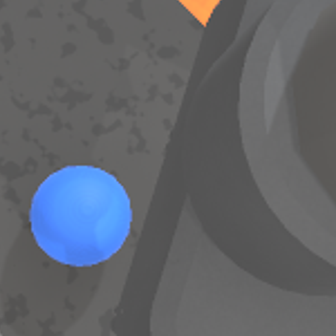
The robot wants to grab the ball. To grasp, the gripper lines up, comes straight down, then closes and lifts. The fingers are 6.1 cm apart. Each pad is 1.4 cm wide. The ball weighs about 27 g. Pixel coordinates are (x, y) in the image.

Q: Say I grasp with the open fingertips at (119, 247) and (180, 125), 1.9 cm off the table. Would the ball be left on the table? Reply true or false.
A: true
